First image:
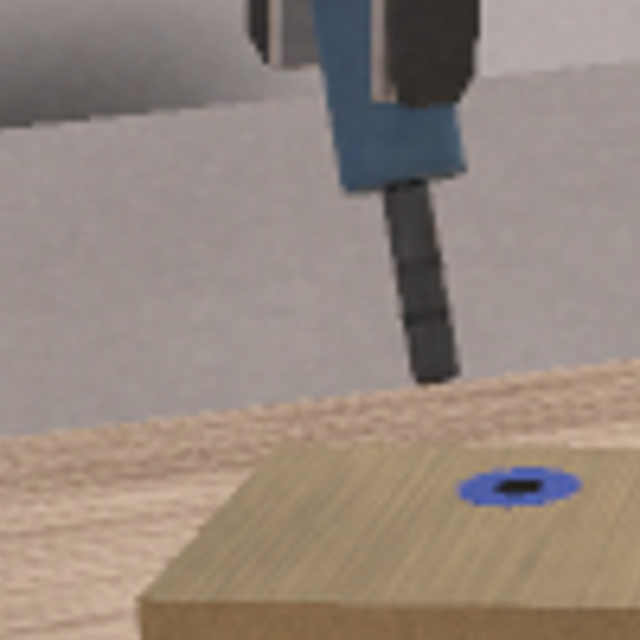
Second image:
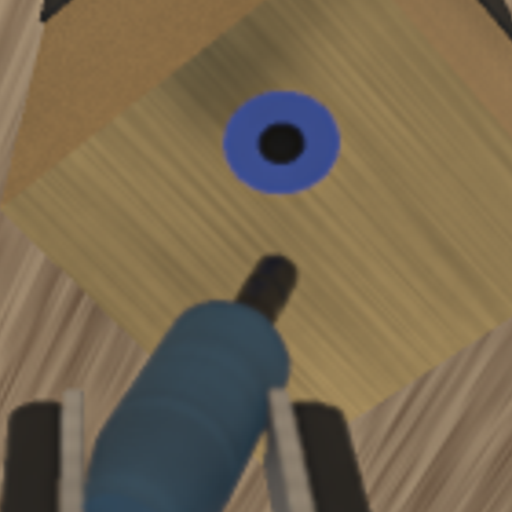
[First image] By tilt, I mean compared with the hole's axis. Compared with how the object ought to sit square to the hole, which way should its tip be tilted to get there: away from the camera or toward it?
Away from the camera
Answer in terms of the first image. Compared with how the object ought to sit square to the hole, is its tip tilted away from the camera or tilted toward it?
Toward it
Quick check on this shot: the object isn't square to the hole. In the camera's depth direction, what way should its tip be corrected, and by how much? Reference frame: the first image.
Away from the camera, 16°
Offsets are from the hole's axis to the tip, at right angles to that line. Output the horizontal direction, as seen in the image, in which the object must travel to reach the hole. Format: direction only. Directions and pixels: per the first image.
right
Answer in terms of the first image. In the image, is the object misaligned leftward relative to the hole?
Yes
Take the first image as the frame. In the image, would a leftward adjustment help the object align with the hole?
No
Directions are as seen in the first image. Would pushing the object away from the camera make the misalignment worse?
No
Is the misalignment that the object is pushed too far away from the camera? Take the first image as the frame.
No
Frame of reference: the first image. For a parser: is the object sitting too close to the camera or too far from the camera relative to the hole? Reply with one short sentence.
It is too close to the camera.
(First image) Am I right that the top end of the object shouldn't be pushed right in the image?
No
